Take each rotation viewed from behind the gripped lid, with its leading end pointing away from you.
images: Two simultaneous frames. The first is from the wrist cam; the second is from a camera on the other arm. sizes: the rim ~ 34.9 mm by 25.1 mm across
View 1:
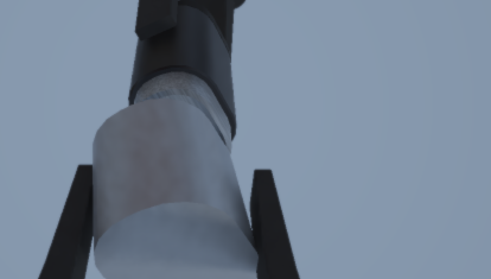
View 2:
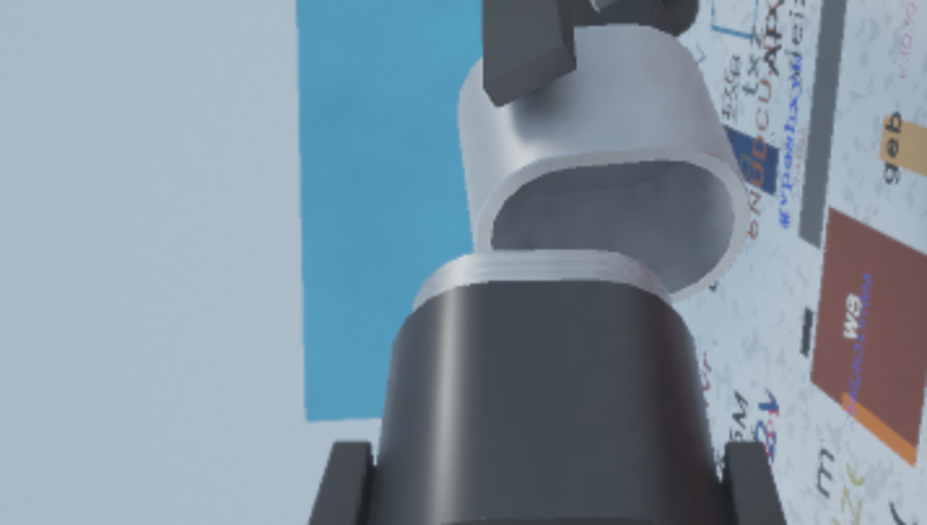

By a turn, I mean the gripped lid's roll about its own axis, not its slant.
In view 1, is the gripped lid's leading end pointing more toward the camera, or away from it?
Away
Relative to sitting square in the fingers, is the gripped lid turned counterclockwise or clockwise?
Counterclockwise
